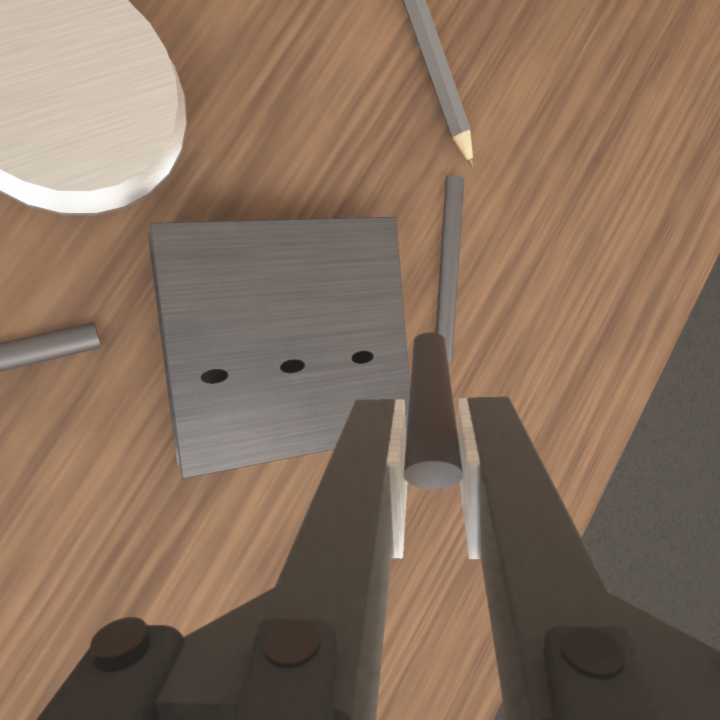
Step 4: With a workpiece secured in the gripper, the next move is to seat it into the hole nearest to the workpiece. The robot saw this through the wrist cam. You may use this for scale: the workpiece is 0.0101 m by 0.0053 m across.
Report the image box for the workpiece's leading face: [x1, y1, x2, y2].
[413, 332, 444, 348]

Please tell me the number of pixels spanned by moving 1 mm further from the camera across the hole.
2.2

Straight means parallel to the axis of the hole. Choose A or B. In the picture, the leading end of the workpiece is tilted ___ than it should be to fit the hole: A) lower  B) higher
B

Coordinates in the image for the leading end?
(429, 340)

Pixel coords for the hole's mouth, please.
(362, 357)

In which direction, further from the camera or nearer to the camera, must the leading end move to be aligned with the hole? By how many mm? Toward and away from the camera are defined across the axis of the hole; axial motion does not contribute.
Further, 1 mm

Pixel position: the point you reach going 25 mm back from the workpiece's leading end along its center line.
(429, 363)

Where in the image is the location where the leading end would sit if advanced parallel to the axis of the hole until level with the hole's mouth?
(362, 337)

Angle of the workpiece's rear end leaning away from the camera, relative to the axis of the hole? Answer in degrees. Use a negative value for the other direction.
-28

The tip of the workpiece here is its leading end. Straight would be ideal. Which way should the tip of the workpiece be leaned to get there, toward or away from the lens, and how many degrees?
Toward the lens, 28°

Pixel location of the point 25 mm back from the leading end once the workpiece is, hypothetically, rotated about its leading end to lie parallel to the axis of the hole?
(472, 342)

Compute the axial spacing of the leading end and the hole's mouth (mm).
56 mm

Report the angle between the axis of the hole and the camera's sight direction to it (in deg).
23°

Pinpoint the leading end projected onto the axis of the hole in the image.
(428, 366)
